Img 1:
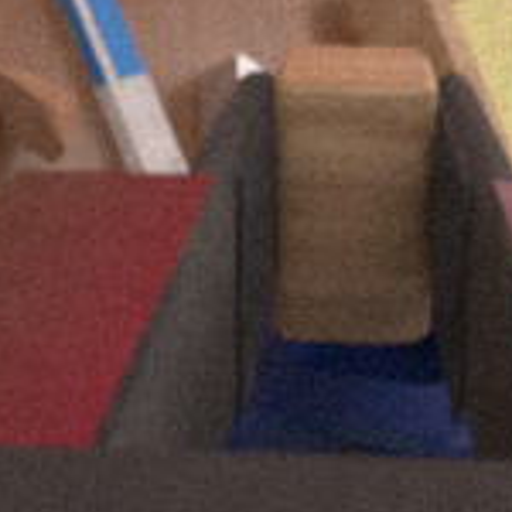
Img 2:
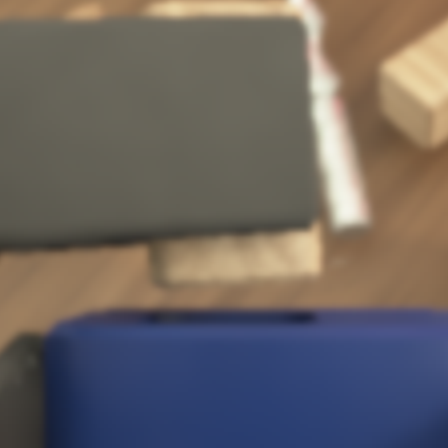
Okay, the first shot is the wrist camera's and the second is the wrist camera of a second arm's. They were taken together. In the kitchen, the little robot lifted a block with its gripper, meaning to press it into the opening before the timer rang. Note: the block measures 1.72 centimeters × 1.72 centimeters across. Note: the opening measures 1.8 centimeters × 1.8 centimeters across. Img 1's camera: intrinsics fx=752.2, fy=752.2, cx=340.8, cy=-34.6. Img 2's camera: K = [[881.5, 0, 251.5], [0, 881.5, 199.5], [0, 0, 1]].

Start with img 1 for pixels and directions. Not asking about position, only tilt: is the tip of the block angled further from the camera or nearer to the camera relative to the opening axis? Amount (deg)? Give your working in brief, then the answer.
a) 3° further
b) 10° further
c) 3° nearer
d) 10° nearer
Tip at (351, 300)
20 mm back along its center line: (354, 137)
If it were straight, that would be at (357, 134)
The difference has a component of 3.2 px nearer to the camera
At about 2.59 px/mm, that's 3.2 / 2.59 = 1.2 mm
Its back end leans asin(1.2 / 20) = 3° that way, so its tip points further from the camera
Answer: a
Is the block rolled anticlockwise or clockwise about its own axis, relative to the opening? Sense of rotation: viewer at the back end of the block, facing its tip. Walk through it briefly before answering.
Across its tip, its midline runs from (284, 298) to (417, 302)
Matched to the opening, that would run from (286, 292) to (417, 309)
So it's rolled about 10° anticlockwise
Answer: anticlockwise
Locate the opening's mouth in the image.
(378, 332)
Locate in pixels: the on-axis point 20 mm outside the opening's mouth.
(384, 165)
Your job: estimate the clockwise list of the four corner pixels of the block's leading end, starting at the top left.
(290, 263), (413, 267), (423, 344), (277, 340)
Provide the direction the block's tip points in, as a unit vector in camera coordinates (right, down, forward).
[-0.02, 0.99, 0.13]
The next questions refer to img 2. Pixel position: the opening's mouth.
(230, 316)
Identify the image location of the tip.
(231, 283)
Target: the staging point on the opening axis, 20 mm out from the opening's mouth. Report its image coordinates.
(230, 126)
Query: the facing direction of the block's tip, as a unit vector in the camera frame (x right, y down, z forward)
[0.06, 1.00, -0.07]
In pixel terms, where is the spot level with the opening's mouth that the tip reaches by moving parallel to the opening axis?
(231, 314)
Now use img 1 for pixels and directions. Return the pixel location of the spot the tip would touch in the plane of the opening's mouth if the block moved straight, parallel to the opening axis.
(350, 328)
